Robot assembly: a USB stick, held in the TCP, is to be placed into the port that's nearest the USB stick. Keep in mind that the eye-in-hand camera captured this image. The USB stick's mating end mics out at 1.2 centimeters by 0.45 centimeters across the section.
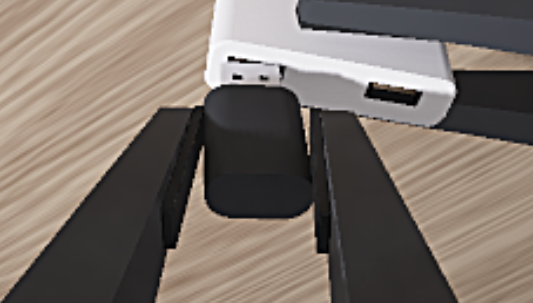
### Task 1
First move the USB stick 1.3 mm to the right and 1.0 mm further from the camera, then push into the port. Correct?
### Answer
No. Swing the USB stick's back end 5 degrees to the left and 9 degrees further from the camera, pivoting on its leading end. Twist it 6 degrees clockwise, as seen from its back end. Then make that move, and push it straight in.

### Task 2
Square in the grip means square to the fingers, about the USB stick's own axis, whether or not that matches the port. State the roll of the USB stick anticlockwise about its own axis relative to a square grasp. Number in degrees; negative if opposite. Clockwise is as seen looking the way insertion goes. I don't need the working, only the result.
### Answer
-5

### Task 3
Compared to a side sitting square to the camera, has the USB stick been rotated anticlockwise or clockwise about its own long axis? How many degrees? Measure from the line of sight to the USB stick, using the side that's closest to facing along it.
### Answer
9 degrees clockwise
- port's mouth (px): (255,69)
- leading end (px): (248,71)
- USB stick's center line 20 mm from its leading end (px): (253,130)
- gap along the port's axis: 2.1 mm
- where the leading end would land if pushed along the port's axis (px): (249,65)
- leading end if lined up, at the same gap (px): (254,76)
